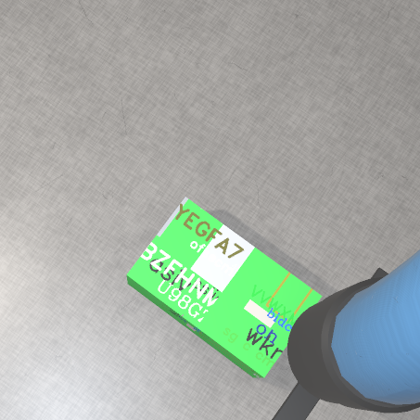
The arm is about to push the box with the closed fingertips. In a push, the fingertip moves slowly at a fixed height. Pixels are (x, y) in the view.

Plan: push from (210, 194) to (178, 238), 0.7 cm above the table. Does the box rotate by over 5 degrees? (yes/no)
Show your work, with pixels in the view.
In the view, it goes mostly down.
The center of mass is at (220, 289). Projected to the push's height, it's at (217, 292).
The push's line passes left of the center of mass.
Pushing down, left of the center of mass, turns it counterclockwise.
Answer: yes
